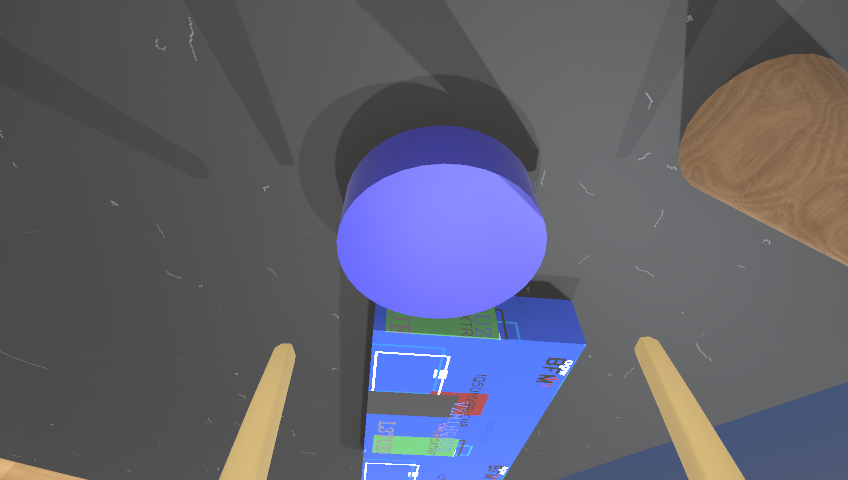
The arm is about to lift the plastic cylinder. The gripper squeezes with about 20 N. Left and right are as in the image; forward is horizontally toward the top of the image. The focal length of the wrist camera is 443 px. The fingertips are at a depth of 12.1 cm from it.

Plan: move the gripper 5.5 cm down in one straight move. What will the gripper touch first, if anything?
The table
